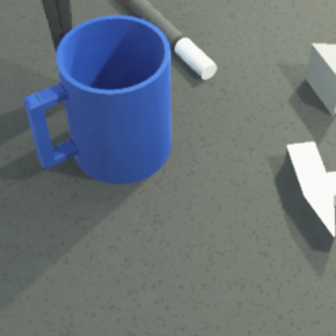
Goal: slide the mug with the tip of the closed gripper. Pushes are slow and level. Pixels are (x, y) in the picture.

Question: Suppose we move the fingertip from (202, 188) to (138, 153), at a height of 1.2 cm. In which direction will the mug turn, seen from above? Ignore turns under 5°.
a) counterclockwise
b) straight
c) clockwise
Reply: b
